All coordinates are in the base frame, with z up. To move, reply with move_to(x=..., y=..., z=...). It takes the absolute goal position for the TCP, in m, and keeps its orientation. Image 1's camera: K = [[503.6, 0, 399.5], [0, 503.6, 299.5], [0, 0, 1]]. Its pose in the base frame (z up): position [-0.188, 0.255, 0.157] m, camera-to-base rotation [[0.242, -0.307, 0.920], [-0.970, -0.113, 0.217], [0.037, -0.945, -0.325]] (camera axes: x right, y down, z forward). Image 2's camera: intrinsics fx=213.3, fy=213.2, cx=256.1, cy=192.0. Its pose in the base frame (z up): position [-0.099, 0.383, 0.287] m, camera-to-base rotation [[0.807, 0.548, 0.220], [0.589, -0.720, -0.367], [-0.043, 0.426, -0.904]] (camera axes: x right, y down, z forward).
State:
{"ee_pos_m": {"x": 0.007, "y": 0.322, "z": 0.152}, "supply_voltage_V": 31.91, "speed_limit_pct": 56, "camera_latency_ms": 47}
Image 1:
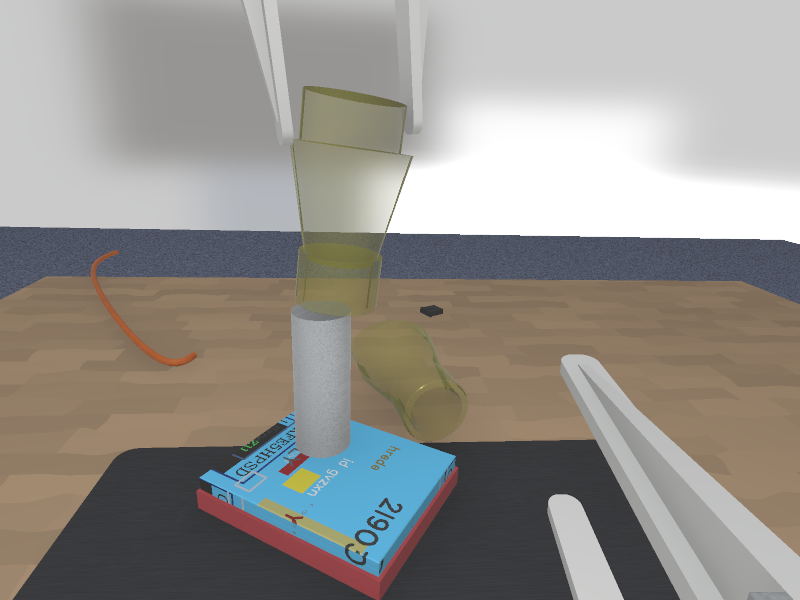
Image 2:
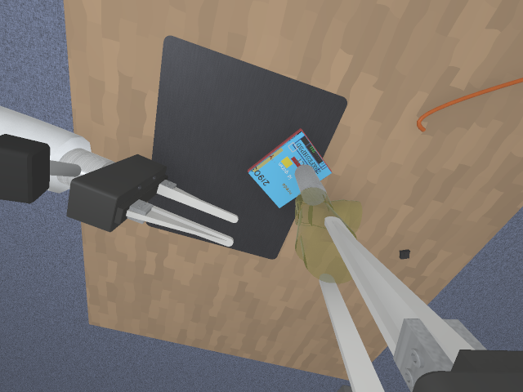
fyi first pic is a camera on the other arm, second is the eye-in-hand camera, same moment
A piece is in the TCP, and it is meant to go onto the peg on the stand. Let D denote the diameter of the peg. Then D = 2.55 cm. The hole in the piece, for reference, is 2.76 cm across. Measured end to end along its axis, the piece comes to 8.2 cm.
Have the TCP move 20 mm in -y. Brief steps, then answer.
Now at {"x": 0.007, "y": 0.322, "z": 0.152}
Move by {"x": 0.000, "y": -0.020, "z": 0.000}
x: 0.007 + 0.000 = 0.007
y: 0.322 - 0.020 = 0.302
z: 0.152 + 0.000 = 0.152
Answer: move_to(x=0.007, y=0.302, z=0.152)
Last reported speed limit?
56%
